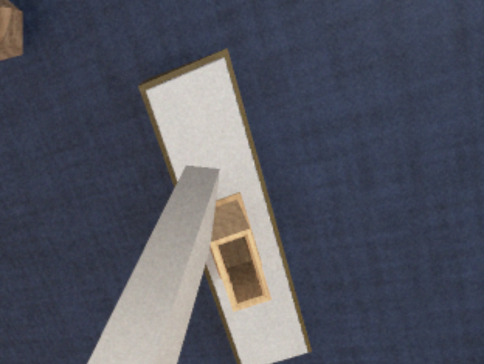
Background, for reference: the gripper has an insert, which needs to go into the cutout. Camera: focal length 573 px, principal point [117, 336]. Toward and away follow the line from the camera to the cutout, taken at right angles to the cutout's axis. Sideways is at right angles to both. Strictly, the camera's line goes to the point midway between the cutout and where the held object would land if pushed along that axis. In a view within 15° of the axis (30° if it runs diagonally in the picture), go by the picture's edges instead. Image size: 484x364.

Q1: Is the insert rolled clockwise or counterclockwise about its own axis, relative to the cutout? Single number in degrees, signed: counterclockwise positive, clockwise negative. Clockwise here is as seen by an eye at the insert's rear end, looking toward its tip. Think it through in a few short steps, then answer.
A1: Across its tip, its midline runs from [186, 205] to [211, 207]
Matched to the cutout, that would run from [187, 209] to [210, 203]
So it's rolled about 24° clockwise
Answer: -24
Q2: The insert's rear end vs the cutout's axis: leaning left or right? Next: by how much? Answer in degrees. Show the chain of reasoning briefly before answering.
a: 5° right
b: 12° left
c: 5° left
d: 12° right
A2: Tip at [198, 206]
50 mm back along its center line: [169, 285]
If it were straight, that would be at [214, 272]
The difference has a component of 47.0 px left
At about 4.34 px/mm, that's 47.0 / 4.34 = 10.8 mm
Its rear end leans asin(10.8 / 50) = 12° that way, so its tip points right
Answer: b
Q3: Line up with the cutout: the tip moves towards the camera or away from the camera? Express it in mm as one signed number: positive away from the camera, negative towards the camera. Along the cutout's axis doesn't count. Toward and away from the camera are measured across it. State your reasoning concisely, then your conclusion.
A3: Tip at [198, 206], cutout at [241, 271]
Gap along the axis ≈ 27.0 mm
Pushed straight in, it lands at [193, 183]
Its miss has a component of 99.3 px towards the camera
Scale that way ≈ 2.63 px/mm
Offset = 99.3 / 2.63 = 37.8 mm
Answer: +37.8
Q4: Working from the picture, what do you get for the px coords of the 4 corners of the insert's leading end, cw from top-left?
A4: [190, 168], [215, 171], [207, 242], [183, 239]
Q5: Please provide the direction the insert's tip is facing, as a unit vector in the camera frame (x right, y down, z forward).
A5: [0.25, -0.55, 0.79]
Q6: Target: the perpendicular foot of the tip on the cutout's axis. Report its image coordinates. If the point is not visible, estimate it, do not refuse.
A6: [252, 304]
